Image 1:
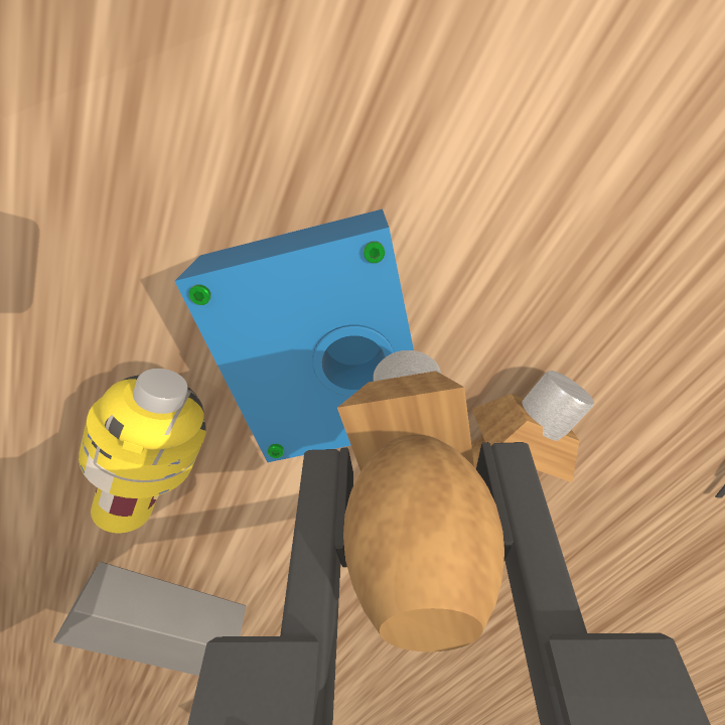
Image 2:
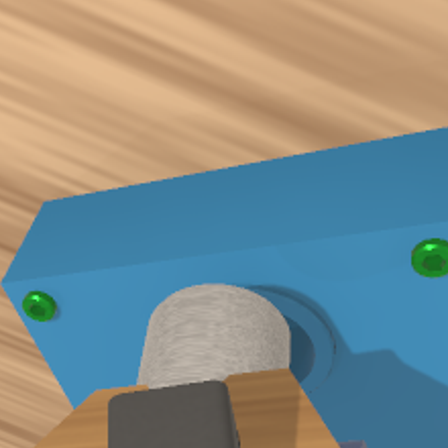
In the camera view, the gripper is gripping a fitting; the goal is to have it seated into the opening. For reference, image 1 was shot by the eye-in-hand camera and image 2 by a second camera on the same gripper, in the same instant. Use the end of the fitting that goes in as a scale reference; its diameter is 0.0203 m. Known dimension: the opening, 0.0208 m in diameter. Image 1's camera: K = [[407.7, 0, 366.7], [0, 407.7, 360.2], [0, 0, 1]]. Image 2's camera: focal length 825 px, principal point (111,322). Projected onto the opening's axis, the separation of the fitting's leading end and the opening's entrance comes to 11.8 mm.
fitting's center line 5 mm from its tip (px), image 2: (215,358)
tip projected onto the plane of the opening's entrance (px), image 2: (231,278)
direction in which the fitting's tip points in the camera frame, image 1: [0.02, -0.59, 0.81]
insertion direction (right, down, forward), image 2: [0.26, -0.68, 0.68]
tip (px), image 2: (218,331)
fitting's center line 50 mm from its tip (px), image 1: (421,530)
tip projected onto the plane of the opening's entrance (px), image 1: (402,356)

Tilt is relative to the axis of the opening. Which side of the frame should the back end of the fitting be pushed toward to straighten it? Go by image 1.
Right

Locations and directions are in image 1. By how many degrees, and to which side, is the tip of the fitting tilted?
4° to the right
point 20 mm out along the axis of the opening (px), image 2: (232,446)

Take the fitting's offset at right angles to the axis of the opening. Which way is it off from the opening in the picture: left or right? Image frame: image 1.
Right
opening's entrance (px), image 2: (250,351)

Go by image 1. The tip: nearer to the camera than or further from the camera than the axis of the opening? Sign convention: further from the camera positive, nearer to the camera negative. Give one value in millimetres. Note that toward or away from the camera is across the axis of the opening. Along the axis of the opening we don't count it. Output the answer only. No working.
-0.5
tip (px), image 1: (406,376)

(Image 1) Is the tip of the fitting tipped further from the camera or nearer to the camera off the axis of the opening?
nearer
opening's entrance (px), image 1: (353,363)
